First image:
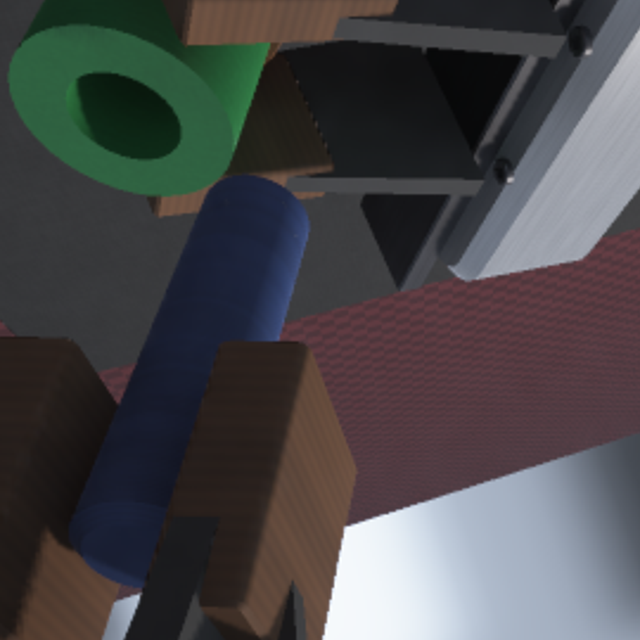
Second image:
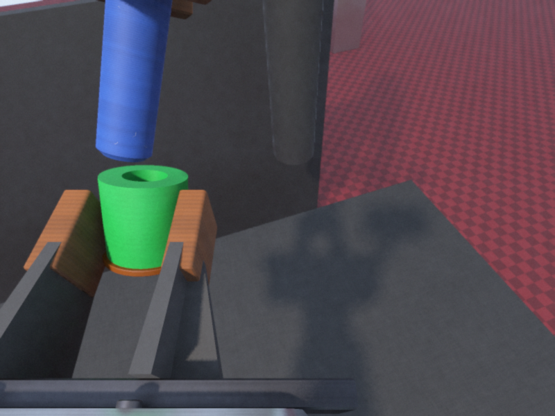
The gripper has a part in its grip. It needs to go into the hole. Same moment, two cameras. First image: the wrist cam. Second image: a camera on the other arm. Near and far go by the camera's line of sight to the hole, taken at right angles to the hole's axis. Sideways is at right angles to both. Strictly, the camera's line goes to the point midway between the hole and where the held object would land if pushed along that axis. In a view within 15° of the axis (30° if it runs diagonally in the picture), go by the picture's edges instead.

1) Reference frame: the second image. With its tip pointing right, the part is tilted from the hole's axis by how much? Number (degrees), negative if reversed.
-9
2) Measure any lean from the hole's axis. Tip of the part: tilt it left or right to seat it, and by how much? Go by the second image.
Right by 9°
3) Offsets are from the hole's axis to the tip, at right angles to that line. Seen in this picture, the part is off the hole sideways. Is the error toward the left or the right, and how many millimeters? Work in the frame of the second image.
Toward the left, 5.3 mm
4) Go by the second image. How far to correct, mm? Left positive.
-5.3 mm
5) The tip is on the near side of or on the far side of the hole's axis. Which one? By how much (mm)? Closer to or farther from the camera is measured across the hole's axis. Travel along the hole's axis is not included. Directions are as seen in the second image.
Near side, 19.1 mm
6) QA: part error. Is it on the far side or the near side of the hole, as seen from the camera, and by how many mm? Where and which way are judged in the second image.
Near side, 19.1 mm
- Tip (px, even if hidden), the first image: (258, 212)
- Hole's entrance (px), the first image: (124, 117)
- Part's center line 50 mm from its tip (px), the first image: (158, 503)
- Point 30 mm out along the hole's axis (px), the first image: (51, 284)
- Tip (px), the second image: (124, 155)
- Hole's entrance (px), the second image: (145, 175)
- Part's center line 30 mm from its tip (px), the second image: (136, 34)
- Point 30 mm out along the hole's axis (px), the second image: (139, 81)
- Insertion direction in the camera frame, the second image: [-0.10, 0.93, 0.36]
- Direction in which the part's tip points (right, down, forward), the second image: [-0.26, 0.91, 0.33]
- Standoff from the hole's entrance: 11.1 mm
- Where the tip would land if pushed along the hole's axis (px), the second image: (127, 194)
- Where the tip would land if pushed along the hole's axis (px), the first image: (276, 155)
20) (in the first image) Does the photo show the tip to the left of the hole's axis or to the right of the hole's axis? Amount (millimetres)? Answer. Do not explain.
Right, 19.2 mm
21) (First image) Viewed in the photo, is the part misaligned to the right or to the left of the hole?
Right
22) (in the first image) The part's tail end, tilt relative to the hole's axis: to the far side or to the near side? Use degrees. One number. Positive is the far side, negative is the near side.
-9
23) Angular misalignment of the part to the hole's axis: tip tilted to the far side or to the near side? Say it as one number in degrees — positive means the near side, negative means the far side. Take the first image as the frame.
-9
